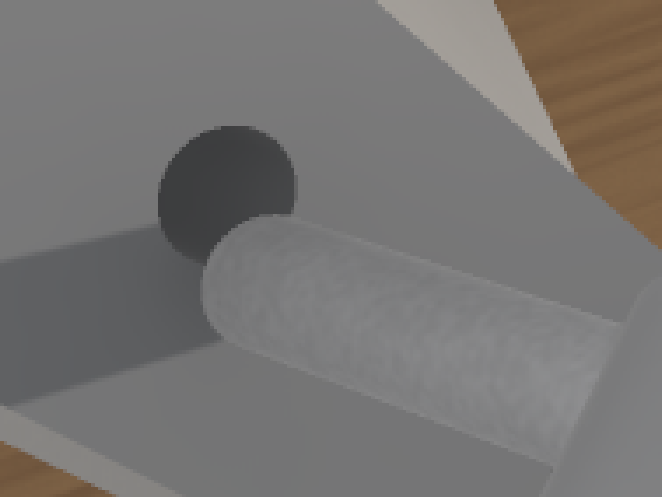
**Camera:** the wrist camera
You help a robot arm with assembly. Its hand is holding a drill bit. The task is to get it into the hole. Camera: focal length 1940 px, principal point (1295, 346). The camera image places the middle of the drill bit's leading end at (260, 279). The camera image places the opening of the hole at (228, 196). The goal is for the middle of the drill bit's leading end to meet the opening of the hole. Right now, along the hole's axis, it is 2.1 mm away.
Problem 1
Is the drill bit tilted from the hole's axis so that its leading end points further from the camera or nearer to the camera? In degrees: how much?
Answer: further, 2°
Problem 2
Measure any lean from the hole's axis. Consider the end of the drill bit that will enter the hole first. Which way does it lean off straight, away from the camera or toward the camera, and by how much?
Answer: Away from the camera, 2°
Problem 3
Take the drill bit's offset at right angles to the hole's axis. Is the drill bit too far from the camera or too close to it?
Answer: Too far from the camera, by 2.4 mm.
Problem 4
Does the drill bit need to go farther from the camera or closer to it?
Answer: Closer to the camera, by 2.4 mm.
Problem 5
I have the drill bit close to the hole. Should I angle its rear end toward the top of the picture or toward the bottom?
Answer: Bottom
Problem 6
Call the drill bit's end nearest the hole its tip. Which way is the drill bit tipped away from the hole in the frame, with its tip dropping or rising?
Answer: dropping
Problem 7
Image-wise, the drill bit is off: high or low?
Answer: Low
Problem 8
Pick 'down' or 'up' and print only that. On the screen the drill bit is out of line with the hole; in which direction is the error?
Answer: down
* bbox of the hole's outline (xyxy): [157, 125, 296, 265]
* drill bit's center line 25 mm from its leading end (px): (568, 387)
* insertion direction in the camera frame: [-0.86, -0.27, 0.43]
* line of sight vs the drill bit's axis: 35°
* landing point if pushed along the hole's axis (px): (236, 269)
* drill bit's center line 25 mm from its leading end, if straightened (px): (573, 406)
